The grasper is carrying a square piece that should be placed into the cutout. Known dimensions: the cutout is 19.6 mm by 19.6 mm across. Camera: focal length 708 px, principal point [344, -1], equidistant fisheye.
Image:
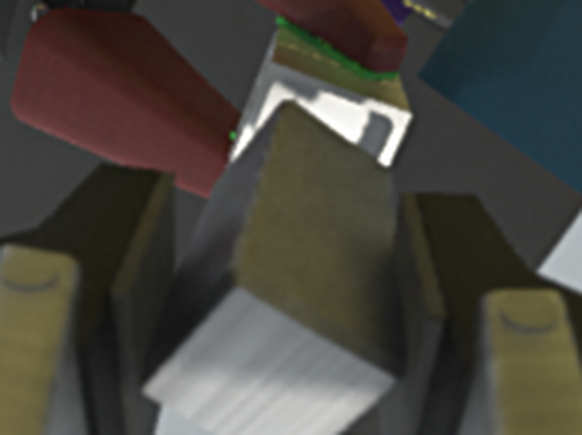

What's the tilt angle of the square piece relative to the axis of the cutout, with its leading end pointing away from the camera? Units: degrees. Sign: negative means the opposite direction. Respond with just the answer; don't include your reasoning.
0.5

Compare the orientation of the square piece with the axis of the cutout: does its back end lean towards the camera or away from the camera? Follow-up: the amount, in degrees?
Towards, 0.5 degrees

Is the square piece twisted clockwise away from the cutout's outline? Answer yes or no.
Yes

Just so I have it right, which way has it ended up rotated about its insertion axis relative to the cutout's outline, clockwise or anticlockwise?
Clockwise

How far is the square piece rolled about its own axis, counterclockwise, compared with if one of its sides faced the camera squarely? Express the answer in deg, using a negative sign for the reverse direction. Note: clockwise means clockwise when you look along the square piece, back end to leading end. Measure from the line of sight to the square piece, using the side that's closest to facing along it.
-27.0

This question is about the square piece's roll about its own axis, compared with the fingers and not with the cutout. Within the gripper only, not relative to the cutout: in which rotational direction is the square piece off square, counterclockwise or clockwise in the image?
Clockwise

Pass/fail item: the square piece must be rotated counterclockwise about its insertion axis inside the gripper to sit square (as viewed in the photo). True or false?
True

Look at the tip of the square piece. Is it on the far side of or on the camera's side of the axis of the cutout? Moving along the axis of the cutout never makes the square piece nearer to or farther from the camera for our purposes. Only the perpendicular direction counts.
Camera's side

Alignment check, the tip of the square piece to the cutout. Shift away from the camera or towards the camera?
Away

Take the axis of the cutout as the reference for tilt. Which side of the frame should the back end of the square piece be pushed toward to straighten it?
Right

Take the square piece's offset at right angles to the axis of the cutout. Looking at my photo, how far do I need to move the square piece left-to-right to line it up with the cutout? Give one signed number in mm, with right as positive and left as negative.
+1.7 mm

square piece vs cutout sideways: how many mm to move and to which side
1.7 mm, right
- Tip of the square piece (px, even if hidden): [301, 178]
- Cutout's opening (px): [314, 153]
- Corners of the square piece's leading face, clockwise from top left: [288, 102], [383, 169], [314, 247], [222, 186]
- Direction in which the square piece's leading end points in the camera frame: [0.02, -0.21, 0.98]
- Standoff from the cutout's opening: 12.2 mm
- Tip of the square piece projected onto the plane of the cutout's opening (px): [303, 142]
